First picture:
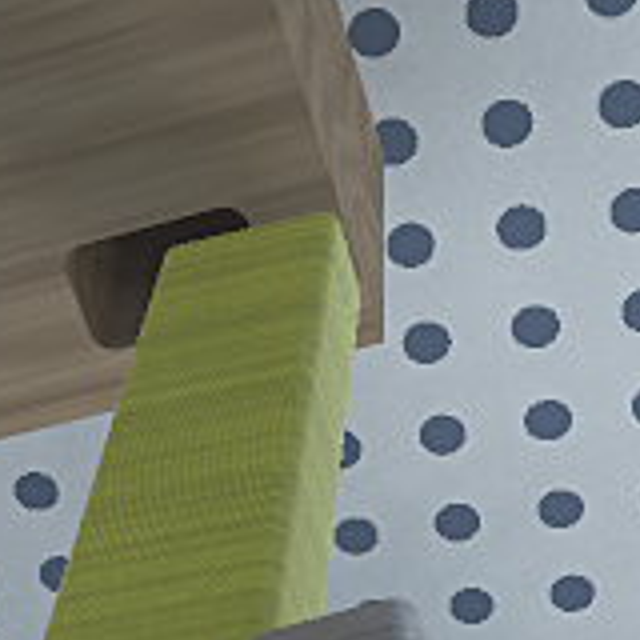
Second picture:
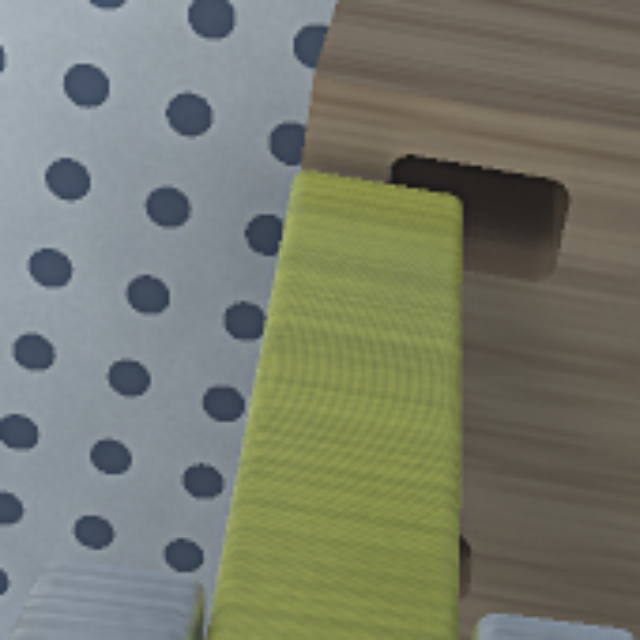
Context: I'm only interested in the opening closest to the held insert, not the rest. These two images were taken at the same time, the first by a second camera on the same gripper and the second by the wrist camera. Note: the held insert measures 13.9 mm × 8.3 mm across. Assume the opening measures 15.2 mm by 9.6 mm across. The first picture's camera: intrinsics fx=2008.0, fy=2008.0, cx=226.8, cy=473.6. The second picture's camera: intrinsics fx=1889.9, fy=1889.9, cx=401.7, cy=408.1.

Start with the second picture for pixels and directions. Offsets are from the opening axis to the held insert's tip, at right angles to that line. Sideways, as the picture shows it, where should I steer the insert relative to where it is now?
Further right
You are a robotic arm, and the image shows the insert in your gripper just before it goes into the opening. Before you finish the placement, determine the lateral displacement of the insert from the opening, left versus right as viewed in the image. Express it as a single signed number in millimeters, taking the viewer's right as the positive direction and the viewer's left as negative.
-8.1 mm
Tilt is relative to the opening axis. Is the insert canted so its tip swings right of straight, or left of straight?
Left
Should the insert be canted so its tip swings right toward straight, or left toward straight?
Right
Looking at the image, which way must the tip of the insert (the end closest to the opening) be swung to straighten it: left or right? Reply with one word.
right
